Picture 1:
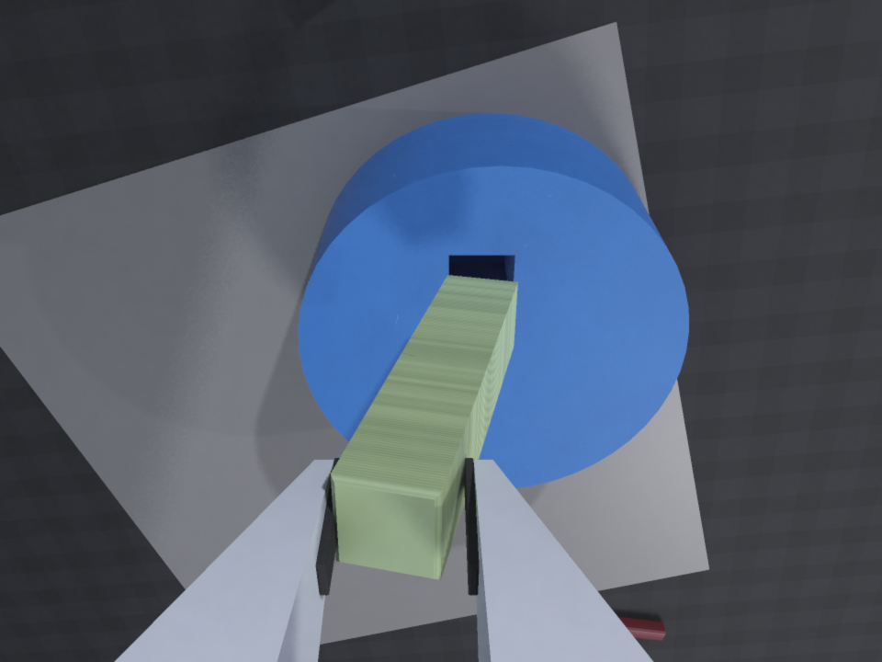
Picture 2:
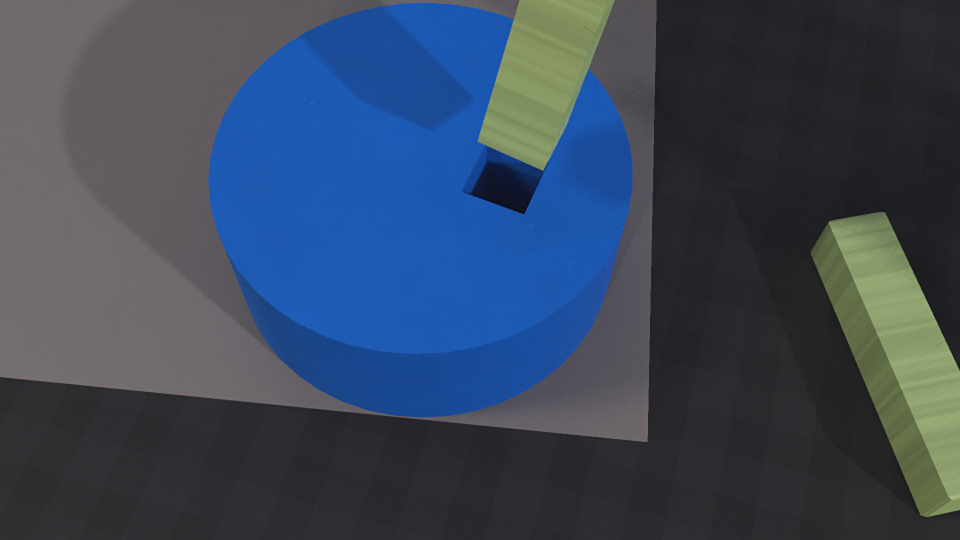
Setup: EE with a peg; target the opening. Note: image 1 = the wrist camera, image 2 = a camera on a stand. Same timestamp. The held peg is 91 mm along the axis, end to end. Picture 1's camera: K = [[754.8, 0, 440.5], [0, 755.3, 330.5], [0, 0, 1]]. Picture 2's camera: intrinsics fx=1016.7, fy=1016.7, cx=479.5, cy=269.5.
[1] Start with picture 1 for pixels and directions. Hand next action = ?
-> Tilt the peg's back end 12° right and 8° away from the camera, pivoting on its tip. Move the peg 3.6 mm away from the camera. Then push it straight in.
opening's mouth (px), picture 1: [481, 284]
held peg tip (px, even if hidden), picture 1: [481, 309]
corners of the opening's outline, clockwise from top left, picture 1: [448, 255], [515, 255], [511, 311], [448, 311]
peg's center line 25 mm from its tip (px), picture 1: [463, 351]
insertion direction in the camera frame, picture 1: [0.00, -0.55, 0.84]
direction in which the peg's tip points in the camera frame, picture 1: [0.23, -0.43, 0.87]
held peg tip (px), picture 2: [521, 137]
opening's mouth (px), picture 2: [505, 177]
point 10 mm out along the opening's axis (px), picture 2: [506, 156]
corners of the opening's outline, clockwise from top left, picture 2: [487, 141], [548, 162], [524, 214], [461, 191]
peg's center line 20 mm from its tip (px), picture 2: [540, 81]
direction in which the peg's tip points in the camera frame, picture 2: [-0.21, 0.61, 0.77]
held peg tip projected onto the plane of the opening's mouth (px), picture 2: [517, 179]
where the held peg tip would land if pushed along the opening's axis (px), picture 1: [478, 273]
